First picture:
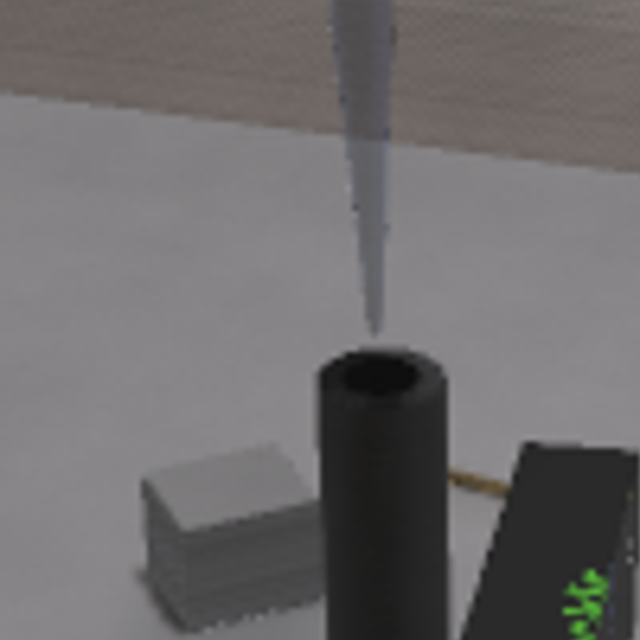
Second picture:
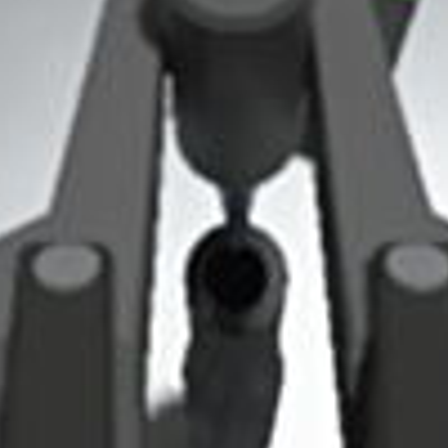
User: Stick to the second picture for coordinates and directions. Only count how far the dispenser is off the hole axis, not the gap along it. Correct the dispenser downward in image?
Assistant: Yes
